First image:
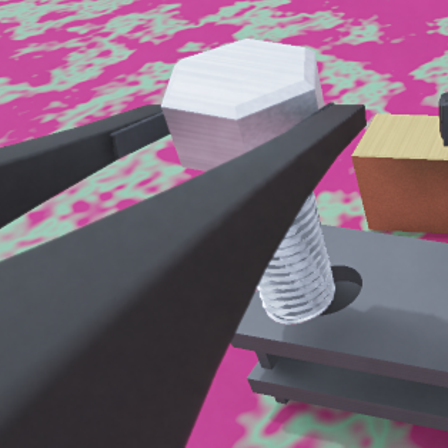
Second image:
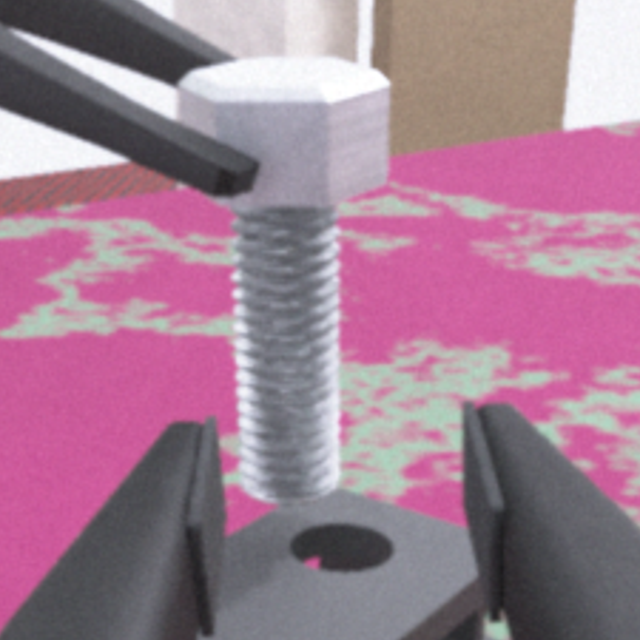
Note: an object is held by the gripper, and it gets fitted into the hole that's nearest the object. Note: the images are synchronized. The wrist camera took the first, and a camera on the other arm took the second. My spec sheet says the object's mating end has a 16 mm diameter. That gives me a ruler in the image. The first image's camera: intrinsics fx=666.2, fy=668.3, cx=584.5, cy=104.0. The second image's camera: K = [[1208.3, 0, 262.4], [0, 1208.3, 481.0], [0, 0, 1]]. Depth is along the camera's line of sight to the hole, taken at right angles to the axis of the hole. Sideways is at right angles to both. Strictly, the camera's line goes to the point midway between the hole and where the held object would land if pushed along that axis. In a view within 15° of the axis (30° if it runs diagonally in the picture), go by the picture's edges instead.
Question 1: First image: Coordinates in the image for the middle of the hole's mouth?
[329, 289]
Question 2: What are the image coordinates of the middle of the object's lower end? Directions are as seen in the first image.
[300, 298]
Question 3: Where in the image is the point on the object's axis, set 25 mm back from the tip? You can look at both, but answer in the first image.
[280, 220]
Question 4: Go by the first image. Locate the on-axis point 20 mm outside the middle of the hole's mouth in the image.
[311, 232]
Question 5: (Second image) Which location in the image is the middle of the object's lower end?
[289, 483]
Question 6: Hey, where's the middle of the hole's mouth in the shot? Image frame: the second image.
[341, 546]
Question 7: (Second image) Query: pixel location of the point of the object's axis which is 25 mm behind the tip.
[287, 335]
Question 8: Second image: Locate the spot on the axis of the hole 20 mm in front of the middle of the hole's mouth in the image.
[345, 429]
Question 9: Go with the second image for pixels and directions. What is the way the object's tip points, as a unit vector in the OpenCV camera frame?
[0.03, 0.88, 0.47]
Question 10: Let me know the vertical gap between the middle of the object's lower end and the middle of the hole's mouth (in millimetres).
8.1
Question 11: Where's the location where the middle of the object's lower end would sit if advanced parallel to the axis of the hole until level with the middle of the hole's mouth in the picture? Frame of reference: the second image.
[289, 529]
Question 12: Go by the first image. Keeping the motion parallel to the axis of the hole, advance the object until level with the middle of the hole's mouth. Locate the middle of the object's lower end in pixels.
[308, 321]
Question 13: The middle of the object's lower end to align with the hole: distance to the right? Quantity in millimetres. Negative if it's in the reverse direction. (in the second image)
+8.4
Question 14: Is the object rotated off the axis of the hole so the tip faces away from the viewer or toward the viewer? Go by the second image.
Away
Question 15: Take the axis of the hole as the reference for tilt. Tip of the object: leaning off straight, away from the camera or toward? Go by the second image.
Away
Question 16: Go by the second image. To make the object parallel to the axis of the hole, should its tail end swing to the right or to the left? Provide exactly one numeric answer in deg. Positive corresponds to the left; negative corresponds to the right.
-1
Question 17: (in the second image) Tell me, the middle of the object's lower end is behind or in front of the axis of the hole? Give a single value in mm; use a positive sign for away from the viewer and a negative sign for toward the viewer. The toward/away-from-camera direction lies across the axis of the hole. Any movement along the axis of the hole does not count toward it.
+5.7
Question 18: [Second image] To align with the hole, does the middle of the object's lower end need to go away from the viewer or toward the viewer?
Toward
